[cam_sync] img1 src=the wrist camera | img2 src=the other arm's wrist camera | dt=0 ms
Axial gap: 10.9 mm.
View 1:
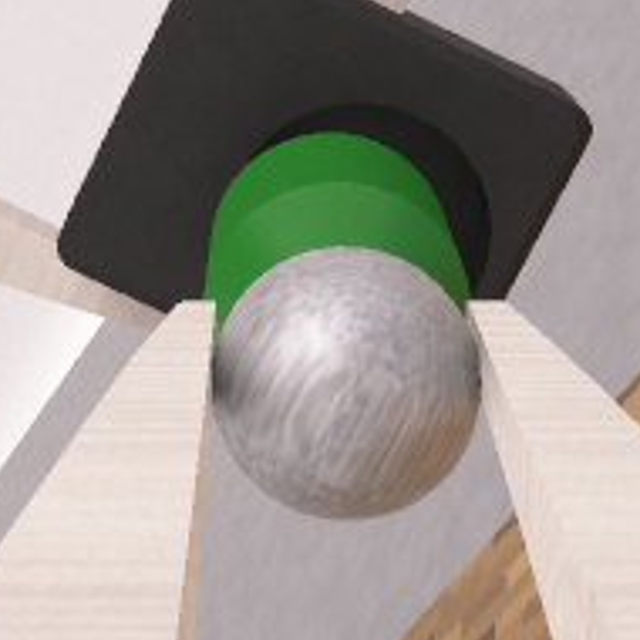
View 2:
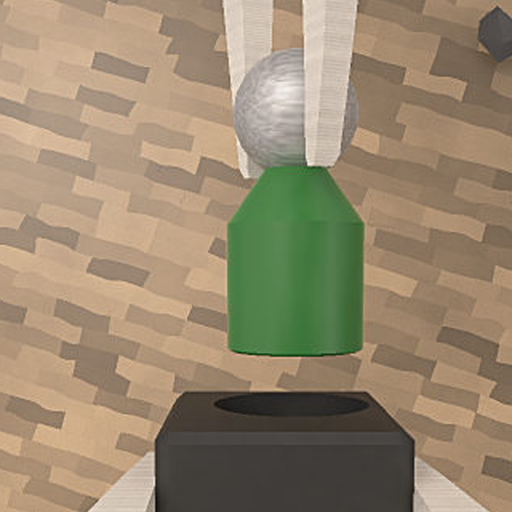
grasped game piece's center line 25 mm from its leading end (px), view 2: (295,216)
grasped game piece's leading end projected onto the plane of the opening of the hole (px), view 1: (325,221)
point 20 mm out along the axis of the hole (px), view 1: (367,283)
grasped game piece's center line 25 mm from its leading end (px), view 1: (337,316)
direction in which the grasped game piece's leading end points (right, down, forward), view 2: [0.00, 0.99, 0.12]
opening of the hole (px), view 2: (291,403)
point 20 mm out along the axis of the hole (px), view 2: (292,301)
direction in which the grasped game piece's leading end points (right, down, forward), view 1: [0.01, -0.18, 0.98]
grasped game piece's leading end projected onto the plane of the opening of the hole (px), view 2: (294,407)
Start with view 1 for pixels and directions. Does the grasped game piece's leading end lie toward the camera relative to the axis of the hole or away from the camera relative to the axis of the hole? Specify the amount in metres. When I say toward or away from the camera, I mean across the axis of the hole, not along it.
toward, 0.002 m
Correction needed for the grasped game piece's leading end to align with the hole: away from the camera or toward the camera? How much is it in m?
away, 0.002 m
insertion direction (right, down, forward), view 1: [0.01, -0.19, 0.98]
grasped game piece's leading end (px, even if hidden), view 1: (329,247)
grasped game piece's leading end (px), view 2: (294,350)
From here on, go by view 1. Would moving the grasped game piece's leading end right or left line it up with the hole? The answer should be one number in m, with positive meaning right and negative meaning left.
+0.003
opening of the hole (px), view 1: (358,233)
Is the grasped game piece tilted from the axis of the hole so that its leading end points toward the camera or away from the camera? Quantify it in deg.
away, 0.3°
